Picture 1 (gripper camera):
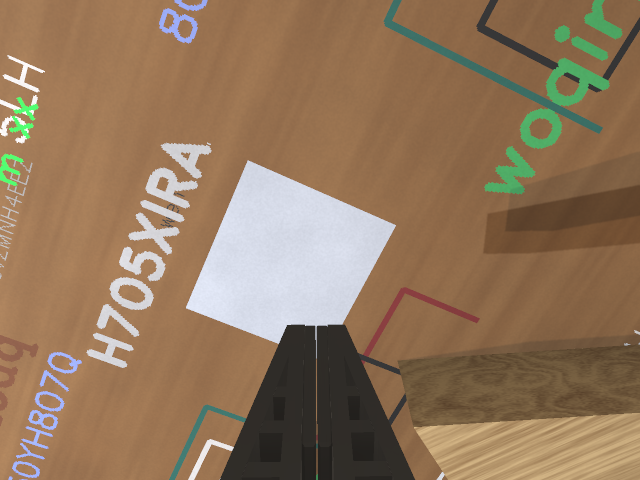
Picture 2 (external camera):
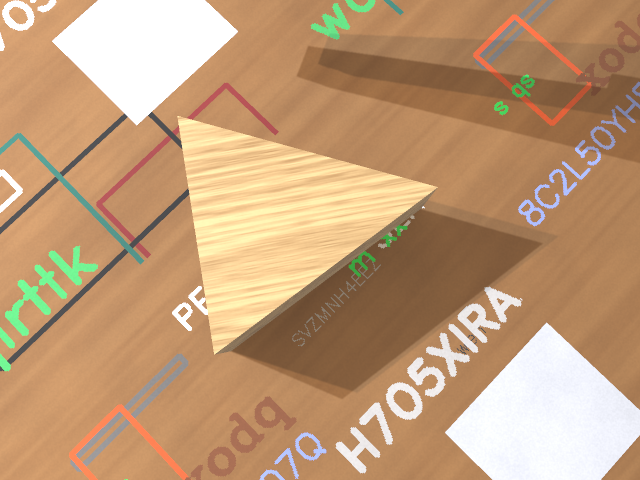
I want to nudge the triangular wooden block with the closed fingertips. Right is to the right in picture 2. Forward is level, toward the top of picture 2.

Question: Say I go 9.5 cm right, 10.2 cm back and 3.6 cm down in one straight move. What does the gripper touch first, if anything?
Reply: The triangular wooden block
